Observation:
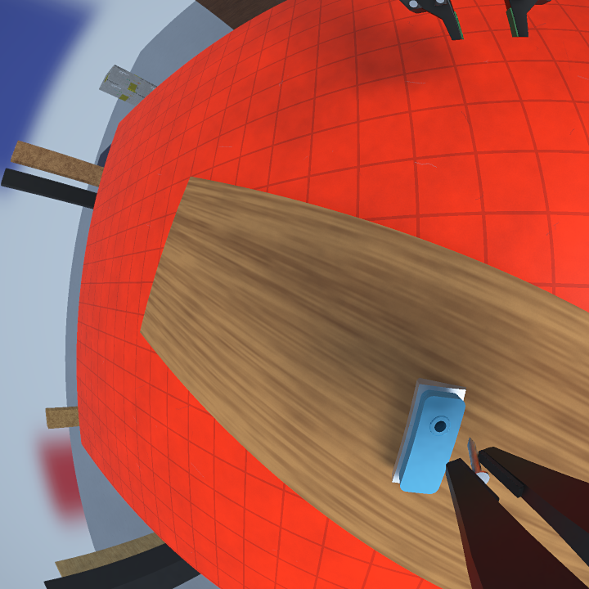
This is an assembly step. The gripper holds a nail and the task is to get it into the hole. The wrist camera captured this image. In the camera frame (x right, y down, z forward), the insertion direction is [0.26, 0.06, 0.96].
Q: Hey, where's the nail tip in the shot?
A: [469, 437]

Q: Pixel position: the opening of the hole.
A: [440, 426]

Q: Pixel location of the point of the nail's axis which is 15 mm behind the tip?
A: [474, 457]

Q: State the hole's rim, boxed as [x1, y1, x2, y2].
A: [434, 420, 446, 432]

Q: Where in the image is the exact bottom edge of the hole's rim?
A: [439, 432]

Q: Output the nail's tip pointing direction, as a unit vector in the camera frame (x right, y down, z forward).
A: [0.36, -0.15, 0.92]

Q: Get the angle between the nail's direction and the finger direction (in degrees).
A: 22

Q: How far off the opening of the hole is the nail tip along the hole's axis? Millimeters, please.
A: 21 mm

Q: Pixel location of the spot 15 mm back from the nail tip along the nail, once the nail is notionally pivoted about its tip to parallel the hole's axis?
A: [479, 451]

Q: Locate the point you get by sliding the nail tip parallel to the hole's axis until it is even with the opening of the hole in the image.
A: [458, 422]

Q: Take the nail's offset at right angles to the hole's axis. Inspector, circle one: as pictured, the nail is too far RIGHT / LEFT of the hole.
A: Right

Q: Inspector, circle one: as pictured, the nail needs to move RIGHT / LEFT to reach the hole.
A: Left

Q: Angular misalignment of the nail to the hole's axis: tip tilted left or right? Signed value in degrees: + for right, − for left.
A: 6

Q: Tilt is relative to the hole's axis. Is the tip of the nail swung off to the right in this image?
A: Yes.

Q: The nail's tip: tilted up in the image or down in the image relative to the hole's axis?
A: up

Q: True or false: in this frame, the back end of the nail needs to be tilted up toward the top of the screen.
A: True

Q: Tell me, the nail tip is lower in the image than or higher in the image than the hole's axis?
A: higher

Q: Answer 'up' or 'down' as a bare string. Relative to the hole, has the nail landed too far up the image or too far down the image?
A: up
